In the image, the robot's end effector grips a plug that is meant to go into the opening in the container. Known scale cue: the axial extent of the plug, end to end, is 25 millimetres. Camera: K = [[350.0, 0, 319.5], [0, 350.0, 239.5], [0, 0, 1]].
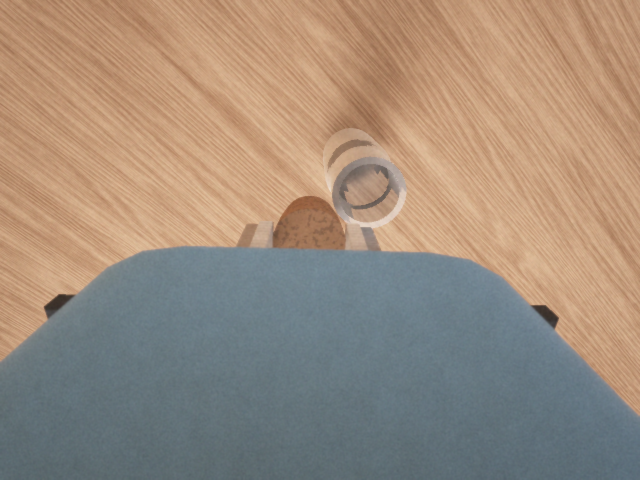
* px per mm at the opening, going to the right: 2.2
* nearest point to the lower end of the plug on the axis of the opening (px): (371, 198)
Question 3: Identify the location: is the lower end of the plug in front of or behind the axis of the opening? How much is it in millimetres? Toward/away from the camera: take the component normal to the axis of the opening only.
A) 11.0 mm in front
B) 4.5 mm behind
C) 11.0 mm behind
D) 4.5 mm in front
B
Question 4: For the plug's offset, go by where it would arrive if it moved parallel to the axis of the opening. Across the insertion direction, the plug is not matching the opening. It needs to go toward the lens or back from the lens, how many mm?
Toward the lens, 4.5 mm.
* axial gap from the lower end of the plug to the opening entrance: 6.1 mm
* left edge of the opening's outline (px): (339, 200)
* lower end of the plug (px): (309, 221)
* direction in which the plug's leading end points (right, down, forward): [-0.02, -0.41, 0.91]
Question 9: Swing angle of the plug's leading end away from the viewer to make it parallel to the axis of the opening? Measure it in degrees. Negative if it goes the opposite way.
0
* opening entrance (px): (369, 194)
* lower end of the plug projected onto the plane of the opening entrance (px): (309, 216)
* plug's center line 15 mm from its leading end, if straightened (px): (309, 233)
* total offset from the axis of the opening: 29.7 mm
